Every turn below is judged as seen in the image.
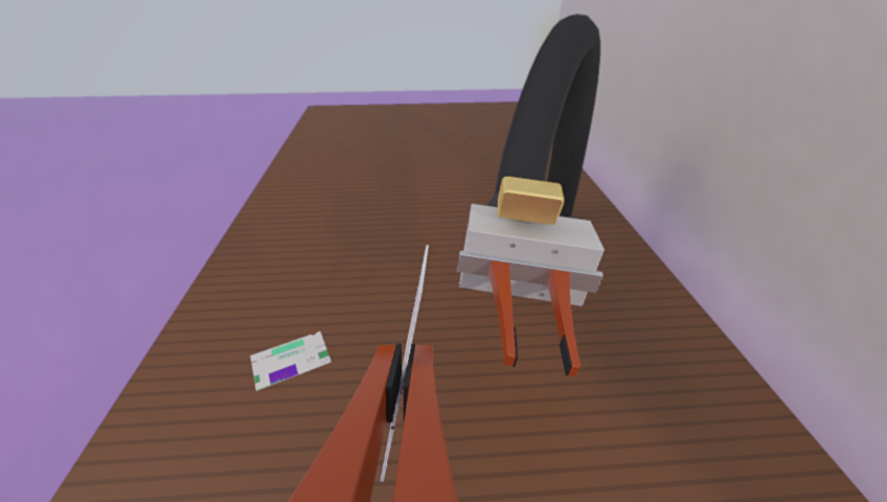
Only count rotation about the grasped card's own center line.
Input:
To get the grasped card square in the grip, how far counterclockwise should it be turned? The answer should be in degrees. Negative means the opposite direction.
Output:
+11.5
